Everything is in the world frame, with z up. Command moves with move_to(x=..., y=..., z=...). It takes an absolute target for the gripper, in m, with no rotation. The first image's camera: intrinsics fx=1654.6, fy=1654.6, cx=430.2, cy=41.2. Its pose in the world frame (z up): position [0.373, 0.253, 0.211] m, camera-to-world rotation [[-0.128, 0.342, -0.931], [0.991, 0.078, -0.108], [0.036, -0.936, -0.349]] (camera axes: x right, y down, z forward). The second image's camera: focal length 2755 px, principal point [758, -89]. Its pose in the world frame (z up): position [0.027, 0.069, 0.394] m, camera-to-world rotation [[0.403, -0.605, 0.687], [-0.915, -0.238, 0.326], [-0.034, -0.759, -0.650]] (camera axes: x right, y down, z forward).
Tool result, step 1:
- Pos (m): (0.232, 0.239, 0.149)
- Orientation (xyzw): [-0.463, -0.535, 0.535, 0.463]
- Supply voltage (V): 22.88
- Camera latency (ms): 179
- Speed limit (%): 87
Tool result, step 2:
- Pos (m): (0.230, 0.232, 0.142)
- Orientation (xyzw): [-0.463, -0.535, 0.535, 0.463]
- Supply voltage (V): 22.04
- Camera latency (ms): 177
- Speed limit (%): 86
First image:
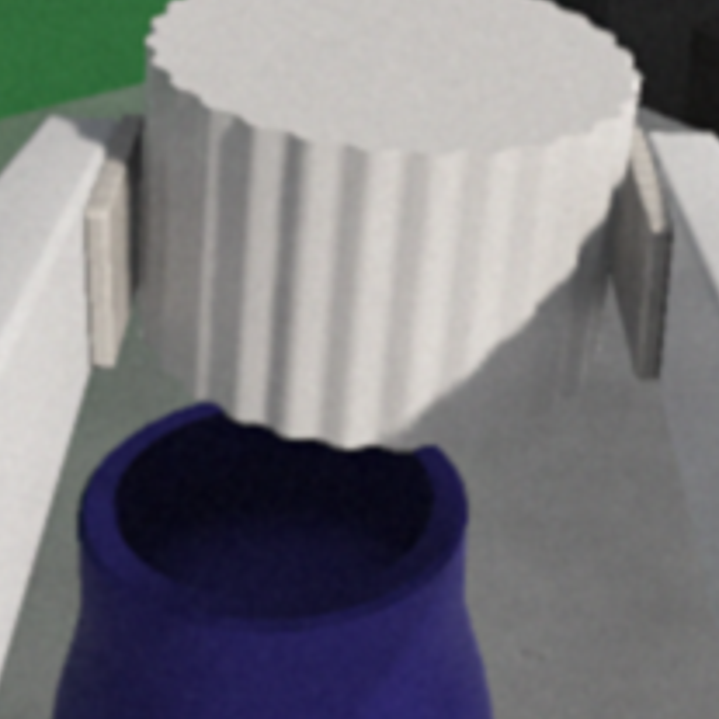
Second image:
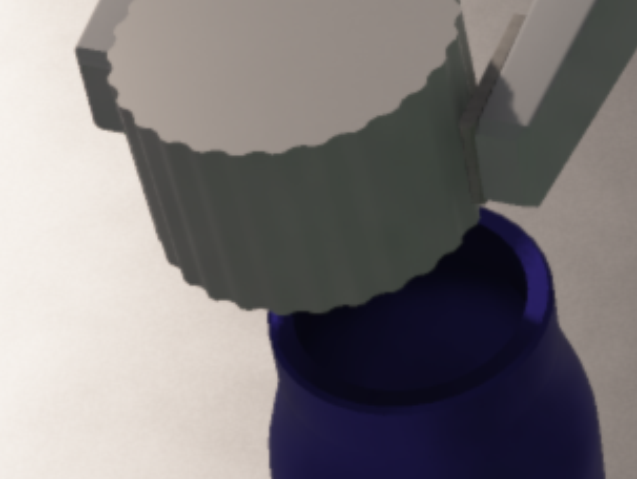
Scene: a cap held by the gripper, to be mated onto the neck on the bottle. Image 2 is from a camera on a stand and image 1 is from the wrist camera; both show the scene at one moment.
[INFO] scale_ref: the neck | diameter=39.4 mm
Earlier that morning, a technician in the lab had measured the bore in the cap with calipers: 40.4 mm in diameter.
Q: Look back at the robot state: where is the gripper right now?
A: (0.230, 0.232, 0.142)
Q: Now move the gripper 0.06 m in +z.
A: move_to(x=0.230, y=0.232, z=0.202)
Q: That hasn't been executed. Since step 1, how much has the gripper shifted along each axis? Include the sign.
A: (-0.002, -0.007, -0.007)
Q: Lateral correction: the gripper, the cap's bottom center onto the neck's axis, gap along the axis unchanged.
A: move_to(x=0.232, y=0.223, z=0.142)
